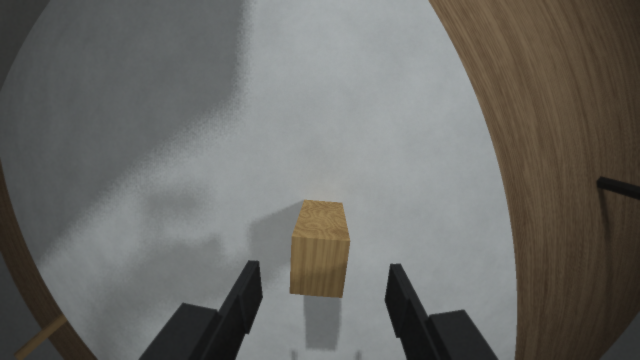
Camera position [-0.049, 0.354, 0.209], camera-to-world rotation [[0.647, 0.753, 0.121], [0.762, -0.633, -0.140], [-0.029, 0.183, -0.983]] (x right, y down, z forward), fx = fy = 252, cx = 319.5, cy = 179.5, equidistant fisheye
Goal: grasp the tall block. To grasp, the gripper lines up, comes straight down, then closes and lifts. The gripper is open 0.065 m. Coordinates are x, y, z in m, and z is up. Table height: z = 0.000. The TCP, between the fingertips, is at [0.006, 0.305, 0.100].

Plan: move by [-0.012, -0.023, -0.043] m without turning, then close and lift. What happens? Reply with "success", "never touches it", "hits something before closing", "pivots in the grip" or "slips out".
hits something before closing
